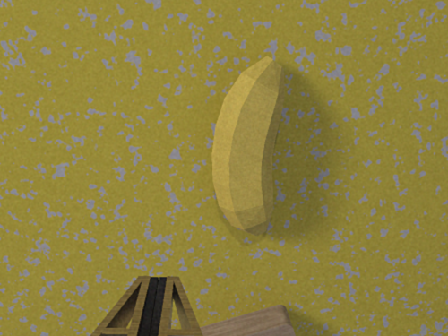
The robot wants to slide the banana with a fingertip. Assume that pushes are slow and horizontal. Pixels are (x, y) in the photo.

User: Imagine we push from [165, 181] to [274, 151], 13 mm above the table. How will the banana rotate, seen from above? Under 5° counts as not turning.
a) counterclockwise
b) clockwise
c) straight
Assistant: a
